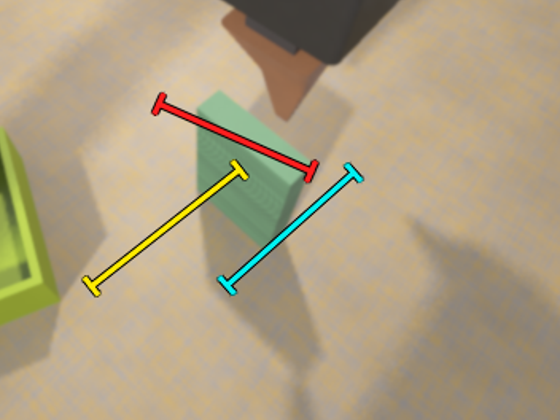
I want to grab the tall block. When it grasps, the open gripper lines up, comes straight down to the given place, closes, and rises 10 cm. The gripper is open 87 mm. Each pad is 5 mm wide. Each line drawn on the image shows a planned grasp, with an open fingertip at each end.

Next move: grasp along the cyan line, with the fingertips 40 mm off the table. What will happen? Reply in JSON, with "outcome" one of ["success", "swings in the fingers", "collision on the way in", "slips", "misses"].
{"outcome": "success"}
